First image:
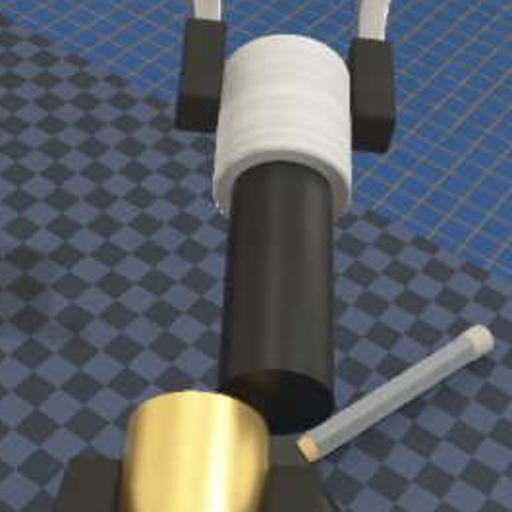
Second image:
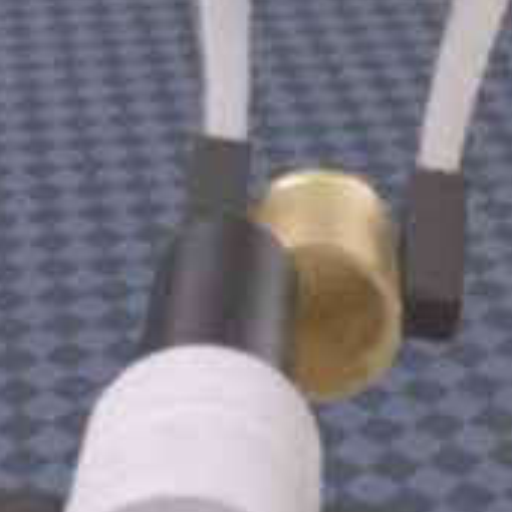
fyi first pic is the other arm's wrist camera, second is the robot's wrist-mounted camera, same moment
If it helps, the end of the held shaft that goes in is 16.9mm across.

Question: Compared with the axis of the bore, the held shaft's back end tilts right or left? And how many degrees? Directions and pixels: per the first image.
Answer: 0°

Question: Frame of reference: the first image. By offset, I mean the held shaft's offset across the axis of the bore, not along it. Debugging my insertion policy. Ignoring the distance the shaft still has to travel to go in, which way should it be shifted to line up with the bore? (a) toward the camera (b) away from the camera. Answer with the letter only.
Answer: b

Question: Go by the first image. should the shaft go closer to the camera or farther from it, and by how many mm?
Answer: farther from the camera, 4.6 mm
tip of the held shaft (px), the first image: [275, 403]
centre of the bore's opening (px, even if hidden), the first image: [198, 431]
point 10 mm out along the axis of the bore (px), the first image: [202, 372]
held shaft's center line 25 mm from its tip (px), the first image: [279, 264]
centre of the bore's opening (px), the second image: [314, 324]
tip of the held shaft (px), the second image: [226, 286]
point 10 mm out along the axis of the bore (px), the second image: [313, 362]
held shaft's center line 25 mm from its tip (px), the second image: [212, 385]
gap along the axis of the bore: 2.4 mm
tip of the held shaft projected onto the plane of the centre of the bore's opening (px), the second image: [227, 277]
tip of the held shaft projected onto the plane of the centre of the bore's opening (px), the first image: [274, 418]
